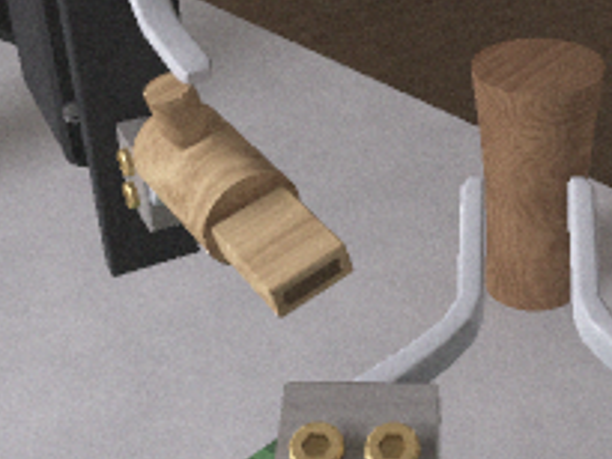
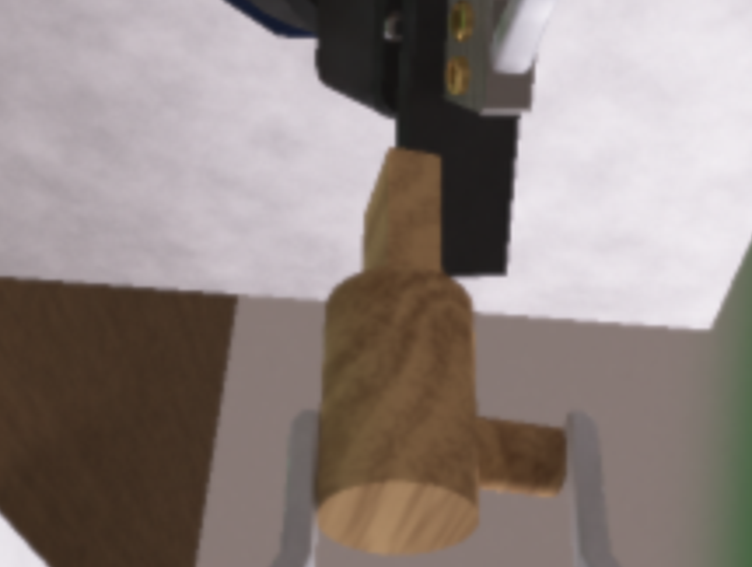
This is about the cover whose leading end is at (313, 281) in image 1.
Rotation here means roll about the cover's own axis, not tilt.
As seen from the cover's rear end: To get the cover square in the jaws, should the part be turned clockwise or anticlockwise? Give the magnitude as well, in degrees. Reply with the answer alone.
anticlockwise, 14 degrees
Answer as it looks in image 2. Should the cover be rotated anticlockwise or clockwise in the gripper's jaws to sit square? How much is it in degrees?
anticlockwise, 14 degrees
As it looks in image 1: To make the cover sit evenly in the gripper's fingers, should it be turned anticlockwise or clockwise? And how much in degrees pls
clockwise, 14 degrees
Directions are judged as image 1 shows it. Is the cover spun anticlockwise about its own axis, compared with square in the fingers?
yes
